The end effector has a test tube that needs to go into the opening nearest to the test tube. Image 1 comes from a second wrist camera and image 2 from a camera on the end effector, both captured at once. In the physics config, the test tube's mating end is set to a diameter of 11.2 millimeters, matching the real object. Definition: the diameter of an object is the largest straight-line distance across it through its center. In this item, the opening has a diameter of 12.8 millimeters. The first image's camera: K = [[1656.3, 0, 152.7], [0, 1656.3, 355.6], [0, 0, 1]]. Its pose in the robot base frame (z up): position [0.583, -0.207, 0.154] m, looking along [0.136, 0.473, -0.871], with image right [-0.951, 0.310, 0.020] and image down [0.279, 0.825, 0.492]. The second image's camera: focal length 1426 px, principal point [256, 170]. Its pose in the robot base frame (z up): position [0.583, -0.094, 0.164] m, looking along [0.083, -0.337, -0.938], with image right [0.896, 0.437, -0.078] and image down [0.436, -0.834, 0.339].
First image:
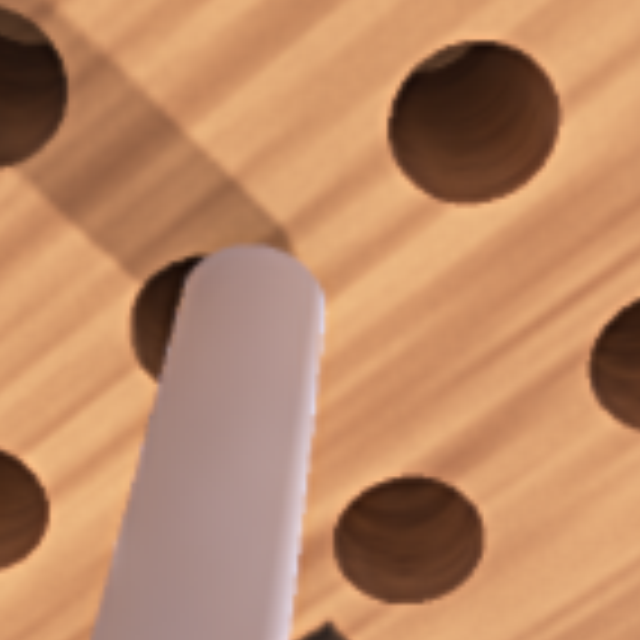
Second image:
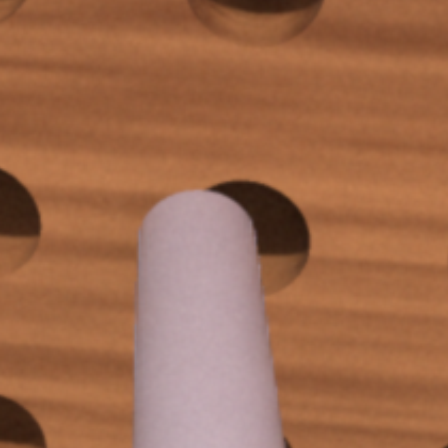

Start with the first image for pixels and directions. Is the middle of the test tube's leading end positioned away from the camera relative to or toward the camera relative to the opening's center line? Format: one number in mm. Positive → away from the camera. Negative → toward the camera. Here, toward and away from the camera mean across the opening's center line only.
-2.6

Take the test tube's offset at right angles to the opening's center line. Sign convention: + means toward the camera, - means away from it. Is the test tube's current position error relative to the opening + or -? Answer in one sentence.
The error is +.

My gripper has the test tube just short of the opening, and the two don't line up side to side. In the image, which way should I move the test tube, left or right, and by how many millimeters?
Left, 3.6 mm

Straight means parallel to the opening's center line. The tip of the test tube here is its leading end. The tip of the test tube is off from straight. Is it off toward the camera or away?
toward

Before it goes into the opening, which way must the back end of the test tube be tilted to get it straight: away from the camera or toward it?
The back end must be tilted 5° toward the camera.

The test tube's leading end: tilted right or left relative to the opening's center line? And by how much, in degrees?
6° right

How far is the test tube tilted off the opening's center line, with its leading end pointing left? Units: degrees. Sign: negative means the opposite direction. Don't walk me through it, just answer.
-6

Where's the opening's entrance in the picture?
[208, 328]

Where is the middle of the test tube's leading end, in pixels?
[254, 302]

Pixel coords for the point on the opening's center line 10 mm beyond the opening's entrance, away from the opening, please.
[208, 386]

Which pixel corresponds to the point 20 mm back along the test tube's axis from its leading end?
[226, 447]

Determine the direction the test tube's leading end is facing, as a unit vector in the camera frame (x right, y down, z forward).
[0.14, -0.52, 0.84]

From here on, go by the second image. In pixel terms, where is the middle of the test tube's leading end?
[196, 238]

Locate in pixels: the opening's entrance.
[243, 240]

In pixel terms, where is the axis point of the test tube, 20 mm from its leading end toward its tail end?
[202, 352]

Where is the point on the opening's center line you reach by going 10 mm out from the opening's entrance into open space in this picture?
[233, 292]

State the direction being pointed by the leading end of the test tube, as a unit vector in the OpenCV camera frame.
[-0.06, -0.42, 0.90]

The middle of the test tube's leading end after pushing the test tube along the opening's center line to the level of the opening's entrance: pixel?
[197, 234]

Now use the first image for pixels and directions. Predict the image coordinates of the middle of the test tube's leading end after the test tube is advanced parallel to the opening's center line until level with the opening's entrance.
[253, 298]
